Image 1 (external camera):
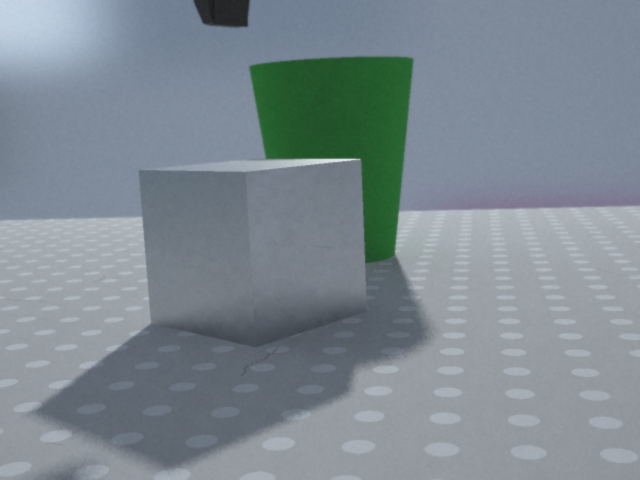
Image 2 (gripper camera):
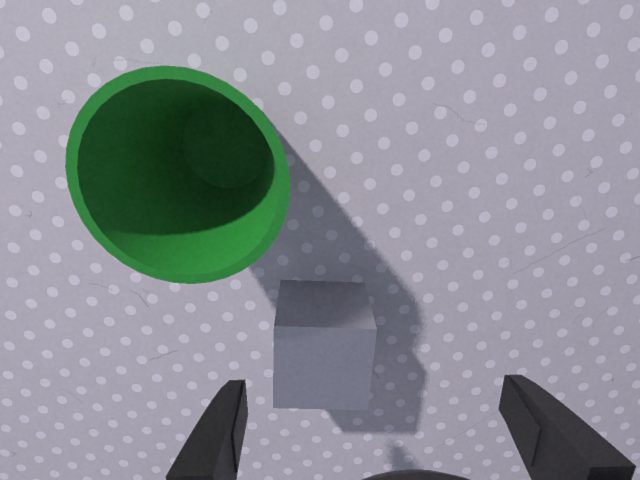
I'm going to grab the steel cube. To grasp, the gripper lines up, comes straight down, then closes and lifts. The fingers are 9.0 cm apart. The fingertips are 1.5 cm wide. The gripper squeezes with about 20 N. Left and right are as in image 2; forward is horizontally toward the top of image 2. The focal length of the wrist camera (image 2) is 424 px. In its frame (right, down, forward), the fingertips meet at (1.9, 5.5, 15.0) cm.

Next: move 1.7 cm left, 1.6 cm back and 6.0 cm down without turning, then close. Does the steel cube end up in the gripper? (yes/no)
yes

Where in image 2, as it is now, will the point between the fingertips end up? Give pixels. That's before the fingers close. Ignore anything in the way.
(321, 335)

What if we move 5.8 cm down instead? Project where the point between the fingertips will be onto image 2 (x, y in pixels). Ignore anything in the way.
(357, 310)

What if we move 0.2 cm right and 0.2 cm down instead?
(378, 391)

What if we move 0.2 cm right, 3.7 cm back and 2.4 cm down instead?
(367, 424)

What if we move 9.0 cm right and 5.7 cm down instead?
(545, 309)
